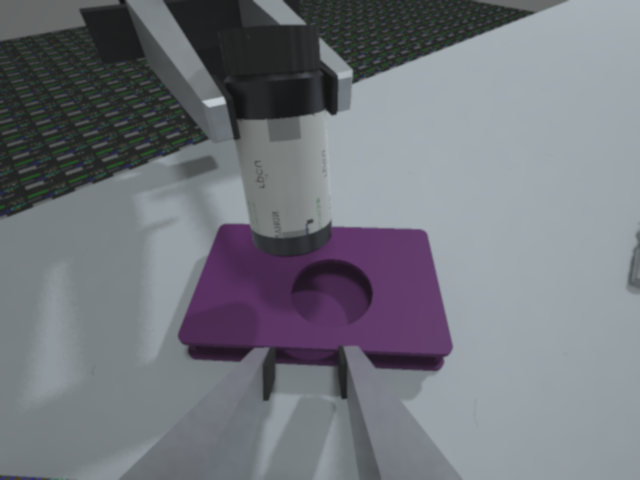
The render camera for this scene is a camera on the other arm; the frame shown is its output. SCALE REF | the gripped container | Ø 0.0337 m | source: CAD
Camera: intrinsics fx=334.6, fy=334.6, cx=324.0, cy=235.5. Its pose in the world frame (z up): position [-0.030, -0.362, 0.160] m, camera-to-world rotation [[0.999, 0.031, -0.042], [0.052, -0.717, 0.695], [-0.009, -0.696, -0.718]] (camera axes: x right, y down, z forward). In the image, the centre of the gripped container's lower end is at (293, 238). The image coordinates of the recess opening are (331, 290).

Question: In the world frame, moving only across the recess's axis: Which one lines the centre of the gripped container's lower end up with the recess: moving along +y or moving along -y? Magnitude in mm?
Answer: 0.3 mm +y

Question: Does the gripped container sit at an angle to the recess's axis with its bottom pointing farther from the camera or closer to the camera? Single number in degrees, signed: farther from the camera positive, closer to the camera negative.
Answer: -18

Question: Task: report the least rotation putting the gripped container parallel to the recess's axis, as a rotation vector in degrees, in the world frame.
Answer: [18, 4, 0]

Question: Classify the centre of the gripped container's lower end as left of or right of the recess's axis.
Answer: left

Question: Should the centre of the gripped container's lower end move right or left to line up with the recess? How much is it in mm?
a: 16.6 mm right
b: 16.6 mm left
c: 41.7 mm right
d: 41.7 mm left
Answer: a

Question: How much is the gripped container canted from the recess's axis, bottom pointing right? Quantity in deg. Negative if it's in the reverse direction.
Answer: 2

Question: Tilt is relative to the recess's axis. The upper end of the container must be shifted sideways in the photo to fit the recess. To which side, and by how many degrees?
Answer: Right, 2°

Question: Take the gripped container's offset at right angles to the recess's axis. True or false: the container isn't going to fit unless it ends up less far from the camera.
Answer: True

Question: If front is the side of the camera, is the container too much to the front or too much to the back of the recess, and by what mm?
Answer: Too much to the back, 1.6 mm.

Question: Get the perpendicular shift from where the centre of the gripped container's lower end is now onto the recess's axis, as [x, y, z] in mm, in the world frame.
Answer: [16.6, 0.3, 0.0]
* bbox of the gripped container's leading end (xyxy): [258, 223, 327, 256]
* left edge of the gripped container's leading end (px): (258, 241)
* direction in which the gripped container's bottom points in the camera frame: [0.06, 0.88, 0.47]

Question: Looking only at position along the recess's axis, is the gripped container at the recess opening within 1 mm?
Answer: no
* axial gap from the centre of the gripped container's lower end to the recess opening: 37.7 mm
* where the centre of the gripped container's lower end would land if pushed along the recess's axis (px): (298, 289)
